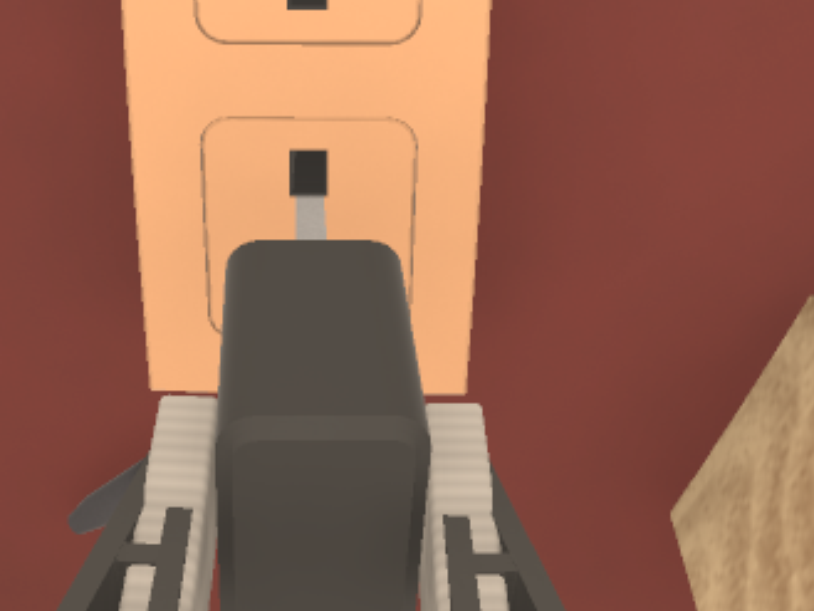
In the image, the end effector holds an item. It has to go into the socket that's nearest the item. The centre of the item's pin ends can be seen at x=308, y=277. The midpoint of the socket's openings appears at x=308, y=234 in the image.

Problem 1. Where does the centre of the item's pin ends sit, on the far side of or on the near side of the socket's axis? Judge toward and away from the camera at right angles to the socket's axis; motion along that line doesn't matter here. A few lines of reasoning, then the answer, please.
Leading end at x=308, y=277, socket at x=308, y=234
Gap along the axis ≈ 10.5 mm
Pushed straight in, it lands at x=309, y=241
Its miss has a component of 6.2 px to the far side
Scale that way ≈ 5.42 px/mm
Offset = 6.2 / 5.42 = 1.1 mm
Answer: Far side
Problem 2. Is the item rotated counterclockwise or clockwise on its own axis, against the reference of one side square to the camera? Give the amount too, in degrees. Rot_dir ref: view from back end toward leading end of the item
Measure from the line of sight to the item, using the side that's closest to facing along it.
3° clockwise
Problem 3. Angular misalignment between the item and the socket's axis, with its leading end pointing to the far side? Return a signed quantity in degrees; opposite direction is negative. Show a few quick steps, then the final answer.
Leading end at x=308, y=277
50 mm back along its center line: x=318, y=497
If it were straight, that would be at x=297, y=503
The difference has a component of 5.7 px to the near side
At about 6.1 px/mm, that's 5.7 / 6.1 = 0.9 mm
Its back end leans asin(0.9 / 50) = 1° that way, so its leading end points to the far side
Answer: 1
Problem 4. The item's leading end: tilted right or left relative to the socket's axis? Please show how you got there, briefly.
Leading end at x=308, y=277
50 mm back along its center line: x=318, y=497
If it were straight, that would be at x=297, y=503
The difference has a component of 21.1 px right
At about 8.49 px/mm, that's 21.1 / 8.49 = 2.5 mm
Its back end leans asin(2.5 / 50) = 3° that way, so its leading end points left
Answer: Left
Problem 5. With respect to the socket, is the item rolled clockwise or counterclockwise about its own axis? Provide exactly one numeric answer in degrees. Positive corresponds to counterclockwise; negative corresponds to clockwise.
-1
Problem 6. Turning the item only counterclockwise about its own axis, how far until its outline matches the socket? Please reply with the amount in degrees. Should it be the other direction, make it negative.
1
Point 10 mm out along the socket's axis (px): x=307, y=268
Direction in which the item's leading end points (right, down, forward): [-0.02, -0.36, 0.93]
